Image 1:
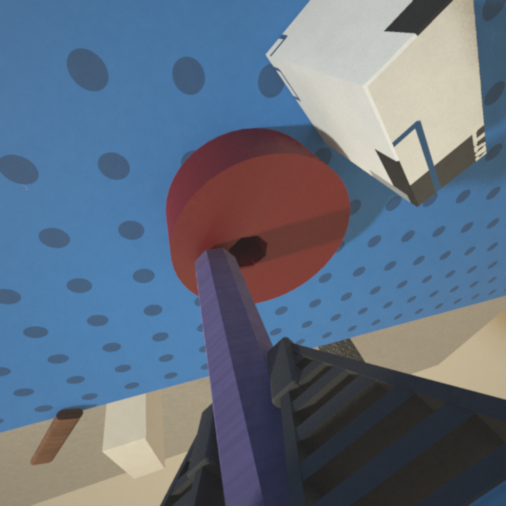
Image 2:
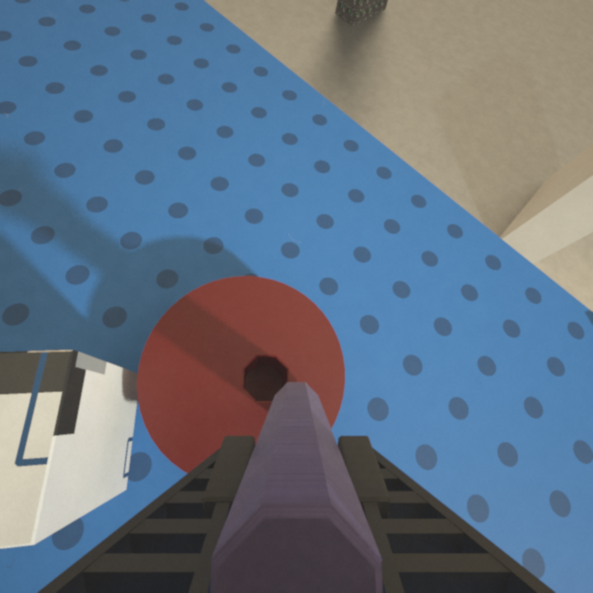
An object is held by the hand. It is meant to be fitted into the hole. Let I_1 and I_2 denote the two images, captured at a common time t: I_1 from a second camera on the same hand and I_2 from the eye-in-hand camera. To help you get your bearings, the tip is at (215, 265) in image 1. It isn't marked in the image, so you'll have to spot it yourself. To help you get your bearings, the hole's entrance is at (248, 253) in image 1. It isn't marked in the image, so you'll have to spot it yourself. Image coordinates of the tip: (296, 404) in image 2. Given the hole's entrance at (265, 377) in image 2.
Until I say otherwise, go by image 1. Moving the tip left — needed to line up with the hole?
no
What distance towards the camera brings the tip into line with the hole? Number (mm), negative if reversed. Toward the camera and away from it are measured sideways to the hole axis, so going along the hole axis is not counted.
-4
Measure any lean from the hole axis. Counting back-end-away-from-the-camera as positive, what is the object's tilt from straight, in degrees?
-15 degrees
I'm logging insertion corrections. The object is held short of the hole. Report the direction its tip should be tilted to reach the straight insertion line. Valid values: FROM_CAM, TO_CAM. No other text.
TO_CAM
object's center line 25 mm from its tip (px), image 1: (223, 295)
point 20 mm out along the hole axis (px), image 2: (268, 372)
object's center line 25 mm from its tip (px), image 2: (296, 418)
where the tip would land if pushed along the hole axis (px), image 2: (295, 404)
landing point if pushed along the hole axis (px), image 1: (213, 260)
